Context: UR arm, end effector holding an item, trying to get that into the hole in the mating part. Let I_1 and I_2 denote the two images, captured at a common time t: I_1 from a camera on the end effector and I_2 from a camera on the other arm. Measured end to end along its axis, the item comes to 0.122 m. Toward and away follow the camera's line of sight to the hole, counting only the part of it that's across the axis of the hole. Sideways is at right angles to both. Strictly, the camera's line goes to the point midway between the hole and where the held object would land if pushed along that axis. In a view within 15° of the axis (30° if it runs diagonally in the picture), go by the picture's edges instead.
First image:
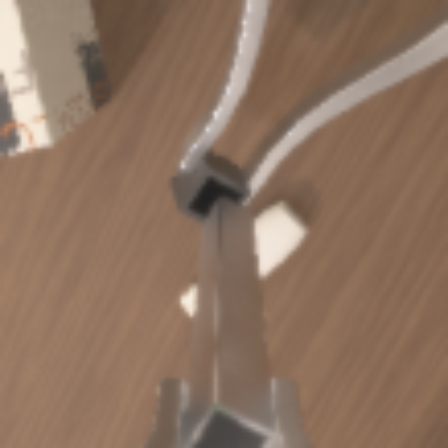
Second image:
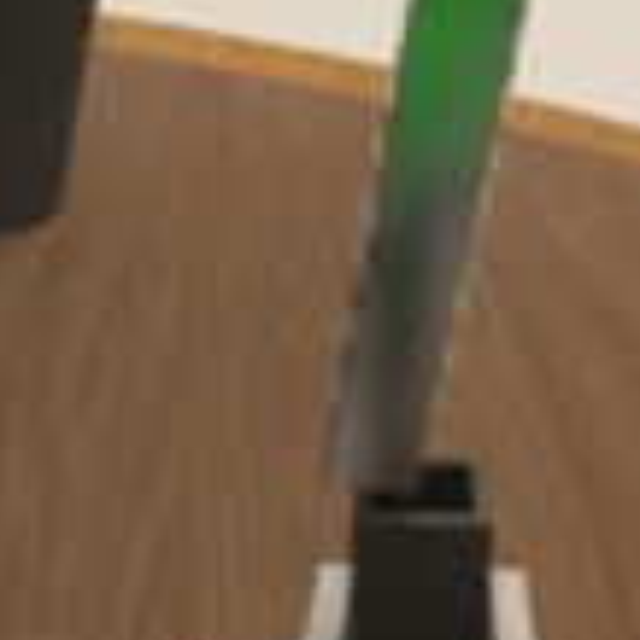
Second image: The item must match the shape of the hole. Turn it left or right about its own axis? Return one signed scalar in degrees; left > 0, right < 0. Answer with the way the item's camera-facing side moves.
+3
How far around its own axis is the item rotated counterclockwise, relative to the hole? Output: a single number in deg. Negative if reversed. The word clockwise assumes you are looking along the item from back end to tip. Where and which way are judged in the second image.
+3
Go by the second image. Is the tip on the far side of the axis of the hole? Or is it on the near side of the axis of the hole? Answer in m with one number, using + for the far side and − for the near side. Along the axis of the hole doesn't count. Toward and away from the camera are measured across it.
+0.0025
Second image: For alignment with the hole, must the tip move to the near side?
Yes
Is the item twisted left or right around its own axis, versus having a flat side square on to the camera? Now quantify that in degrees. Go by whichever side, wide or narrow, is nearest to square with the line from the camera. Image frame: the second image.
Can't tell exactly from this view: somewhere between 15 degrees left and 14 degrees right. I'd look again from closer, or from another side.
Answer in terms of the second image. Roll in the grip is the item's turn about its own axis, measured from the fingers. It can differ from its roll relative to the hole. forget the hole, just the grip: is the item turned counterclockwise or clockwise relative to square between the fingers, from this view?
clockwise
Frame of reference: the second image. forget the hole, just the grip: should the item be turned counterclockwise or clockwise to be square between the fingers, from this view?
counterclockwise
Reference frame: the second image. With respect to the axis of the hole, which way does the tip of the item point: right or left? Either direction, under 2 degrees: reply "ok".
Left
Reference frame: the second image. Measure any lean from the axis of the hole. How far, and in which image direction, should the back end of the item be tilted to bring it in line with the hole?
10° to the left
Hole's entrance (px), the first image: [215, 201]
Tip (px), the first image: [228, 220]
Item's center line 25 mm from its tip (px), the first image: [228, 247]
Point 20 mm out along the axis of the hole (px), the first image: [226, 228]
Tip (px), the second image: [370, 465]
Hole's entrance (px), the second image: [422, 487]
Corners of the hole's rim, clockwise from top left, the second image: [373, 461], [473, 464], [475, 514], [369, 512]
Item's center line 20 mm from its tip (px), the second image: [407, 286]
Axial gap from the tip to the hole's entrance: 0.0011 m
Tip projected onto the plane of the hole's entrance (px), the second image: [370, 474]
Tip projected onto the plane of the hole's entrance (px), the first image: [227, 218]
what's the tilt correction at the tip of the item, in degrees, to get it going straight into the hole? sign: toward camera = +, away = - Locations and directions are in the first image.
+8°
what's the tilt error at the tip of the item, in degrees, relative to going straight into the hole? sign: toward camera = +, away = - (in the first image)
-8°
